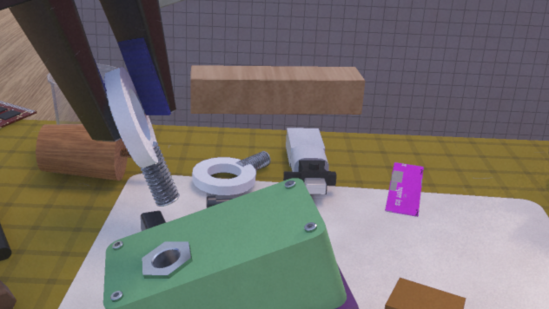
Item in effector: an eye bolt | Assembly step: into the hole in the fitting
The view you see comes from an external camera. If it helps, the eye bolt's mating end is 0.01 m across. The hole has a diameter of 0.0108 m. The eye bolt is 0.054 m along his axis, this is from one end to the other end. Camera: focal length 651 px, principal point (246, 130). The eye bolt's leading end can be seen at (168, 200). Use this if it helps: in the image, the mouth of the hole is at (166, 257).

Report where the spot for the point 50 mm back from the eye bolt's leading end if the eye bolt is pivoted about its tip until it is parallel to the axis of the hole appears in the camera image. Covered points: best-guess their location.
(119, 85)

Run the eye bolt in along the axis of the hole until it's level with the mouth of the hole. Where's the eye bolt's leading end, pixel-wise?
(181, 230)

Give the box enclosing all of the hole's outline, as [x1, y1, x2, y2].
[152, 248, 179, 267]

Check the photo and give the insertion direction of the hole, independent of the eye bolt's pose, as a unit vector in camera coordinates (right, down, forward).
[0.29, 0.86, 0.43]

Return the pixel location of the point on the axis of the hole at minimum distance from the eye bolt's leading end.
(152, 226)

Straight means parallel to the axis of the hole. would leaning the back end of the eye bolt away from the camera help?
no

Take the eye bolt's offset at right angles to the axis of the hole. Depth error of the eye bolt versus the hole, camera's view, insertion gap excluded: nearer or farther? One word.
farther

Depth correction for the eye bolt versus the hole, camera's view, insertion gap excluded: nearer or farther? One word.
nearer

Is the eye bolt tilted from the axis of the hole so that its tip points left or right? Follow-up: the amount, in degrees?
0°

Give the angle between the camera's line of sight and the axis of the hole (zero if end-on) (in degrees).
57°

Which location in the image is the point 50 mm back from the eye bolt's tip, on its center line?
(116, 81)

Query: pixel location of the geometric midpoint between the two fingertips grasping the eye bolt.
(135, 126)

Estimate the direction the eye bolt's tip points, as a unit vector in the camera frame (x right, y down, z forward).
[0.33, 0.89, 0.31]
